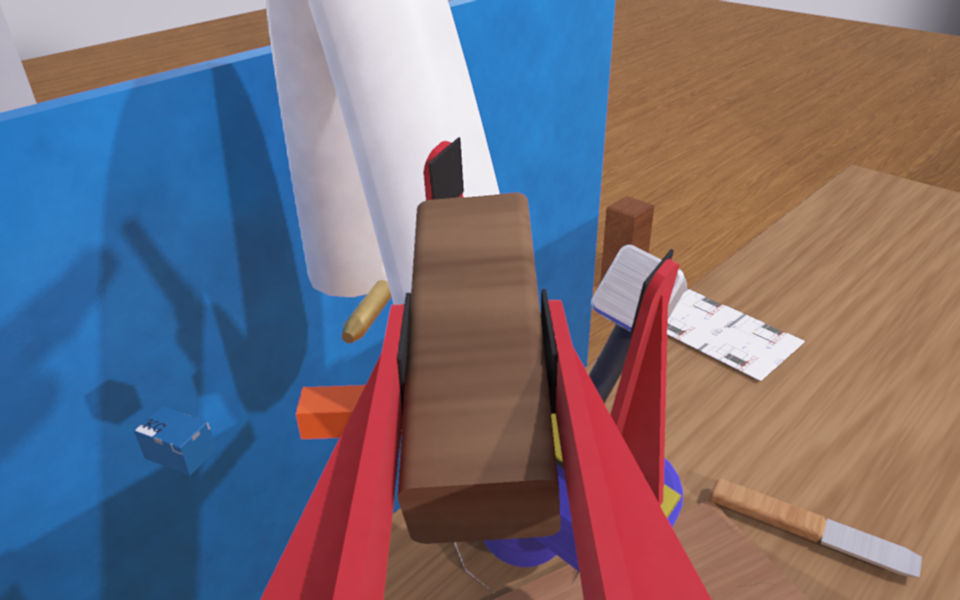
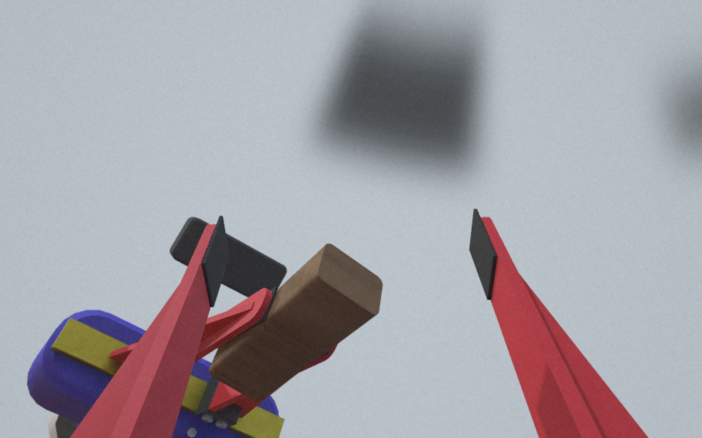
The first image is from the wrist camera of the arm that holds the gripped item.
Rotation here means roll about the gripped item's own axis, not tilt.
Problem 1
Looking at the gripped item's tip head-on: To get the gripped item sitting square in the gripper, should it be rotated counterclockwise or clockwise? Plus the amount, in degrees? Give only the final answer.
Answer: Counterclockwise, 4°
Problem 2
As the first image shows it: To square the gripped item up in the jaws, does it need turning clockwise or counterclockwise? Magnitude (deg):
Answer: Clockwise, 4°
